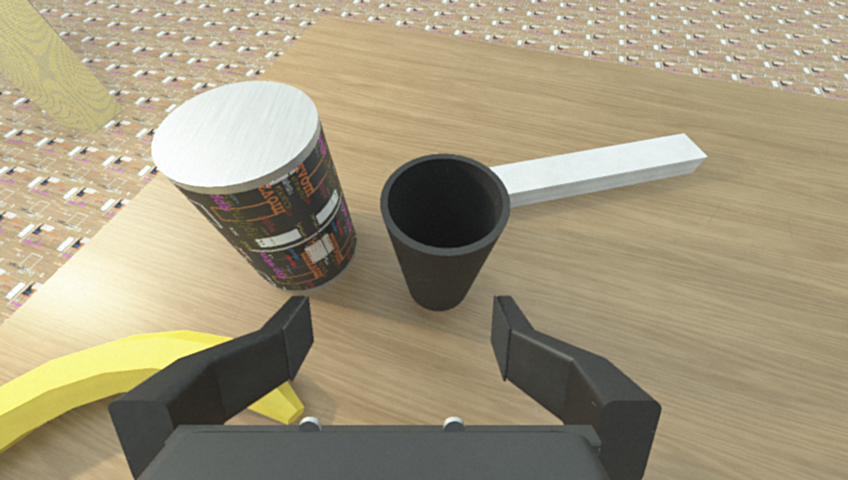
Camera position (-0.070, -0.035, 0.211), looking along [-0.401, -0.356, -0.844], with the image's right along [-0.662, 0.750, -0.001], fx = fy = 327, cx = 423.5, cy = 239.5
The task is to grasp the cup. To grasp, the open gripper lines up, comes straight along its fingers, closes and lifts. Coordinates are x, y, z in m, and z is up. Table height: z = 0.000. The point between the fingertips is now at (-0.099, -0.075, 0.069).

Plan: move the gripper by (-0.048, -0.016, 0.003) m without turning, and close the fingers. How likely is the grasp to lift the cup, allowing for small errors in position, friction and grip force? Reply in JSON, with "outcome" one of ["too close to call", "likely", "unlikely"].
{"outcome": "likely"}

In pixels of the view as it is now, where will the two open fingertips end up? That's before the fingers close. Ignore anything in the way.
(365, 228) and (521, 228)

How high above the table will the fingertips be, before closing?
0.072 m

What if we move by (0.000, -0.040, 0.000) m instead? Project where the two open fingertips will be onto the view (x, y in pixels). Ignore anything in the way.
(261, 266) and (425, 266)

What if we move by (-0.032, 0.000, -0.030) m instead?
(373, 294) and (515, 294)

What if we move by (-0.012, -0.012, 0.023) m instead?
(299, 261) and (493, 260)

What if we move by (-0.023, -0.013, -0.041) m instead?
(349, 299) and (484, 299)
